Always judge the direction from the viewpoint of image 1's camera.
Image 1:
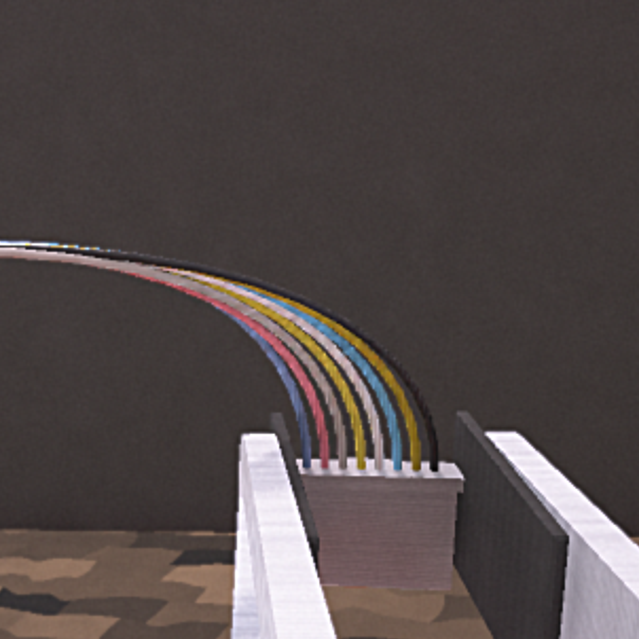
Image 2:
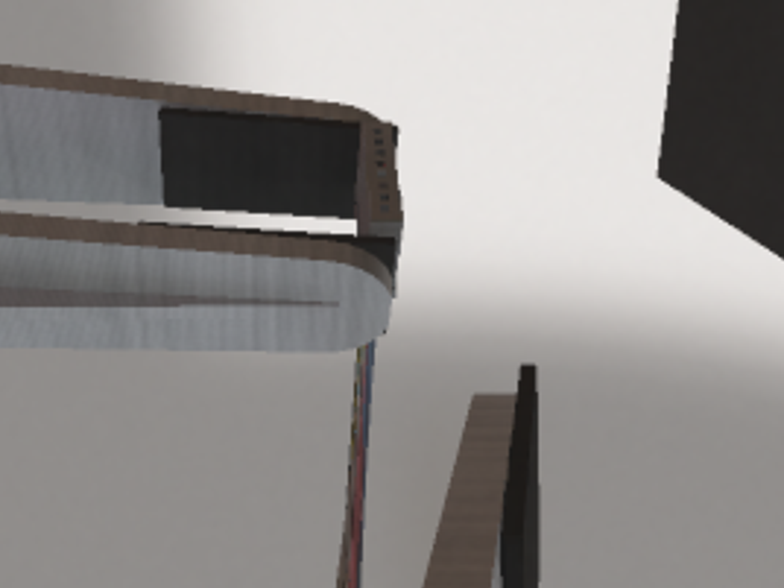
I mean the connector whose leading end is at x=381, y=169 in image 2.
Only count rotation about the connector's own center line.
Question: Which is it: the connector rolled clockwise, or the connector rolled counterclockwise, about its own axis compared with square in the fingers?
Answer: Clockwise
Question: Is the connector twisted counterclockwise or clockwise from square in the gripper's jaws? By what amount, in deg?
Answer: Clockwise, 5°
